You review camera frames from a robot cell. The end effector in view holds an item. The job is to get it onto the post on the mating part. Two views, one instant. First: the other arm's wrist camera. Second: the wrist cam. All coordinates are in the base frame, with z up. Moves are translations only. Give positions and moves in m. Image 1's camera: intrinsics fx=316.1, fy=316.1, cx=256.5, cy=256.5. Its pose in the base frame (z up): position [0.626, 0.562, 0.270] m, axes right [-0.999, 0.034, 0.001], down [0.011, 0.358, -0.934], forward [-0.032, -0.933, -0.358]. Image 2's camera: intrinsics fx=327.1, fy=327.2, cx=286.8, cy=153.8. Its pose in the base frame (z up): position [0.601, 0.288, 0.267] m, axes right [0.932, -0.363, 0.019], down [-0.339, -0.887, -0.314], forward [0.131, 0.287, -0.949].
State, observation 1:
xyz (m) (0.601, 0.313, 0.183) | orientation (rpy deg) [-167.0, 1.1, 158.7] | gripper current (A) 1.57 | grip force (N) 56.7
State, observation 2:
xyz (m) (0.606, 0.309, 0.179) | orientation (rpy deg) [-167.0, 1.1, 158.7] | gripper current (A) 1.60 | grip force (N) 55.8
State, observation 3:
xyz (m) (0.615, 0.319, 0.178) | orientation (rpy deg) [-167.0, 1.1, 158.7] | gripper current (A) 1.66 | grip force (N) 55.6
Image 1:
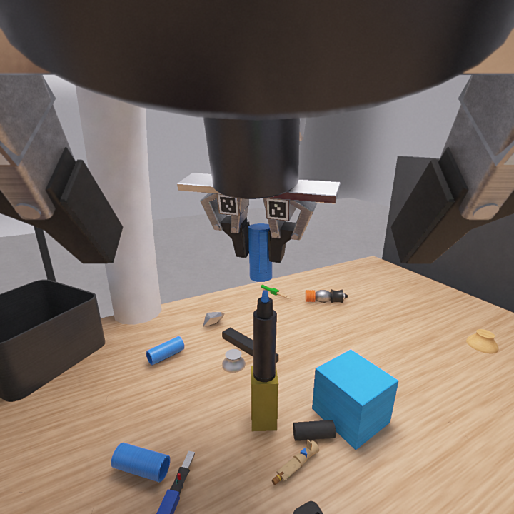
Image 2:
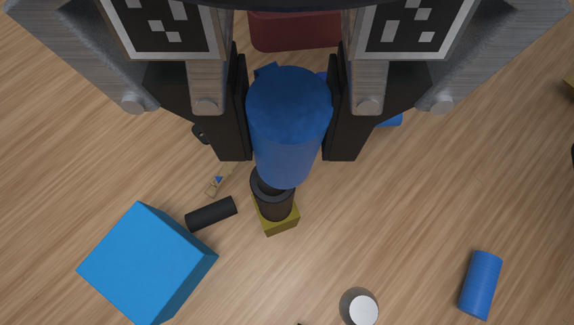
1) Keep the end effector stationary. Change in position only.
(0.000, 0.000, 0.000)
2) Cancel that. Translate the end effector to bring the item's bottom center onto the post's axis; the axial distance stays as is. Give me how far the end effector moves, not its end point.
(-0.003, 0.003, 0.000)
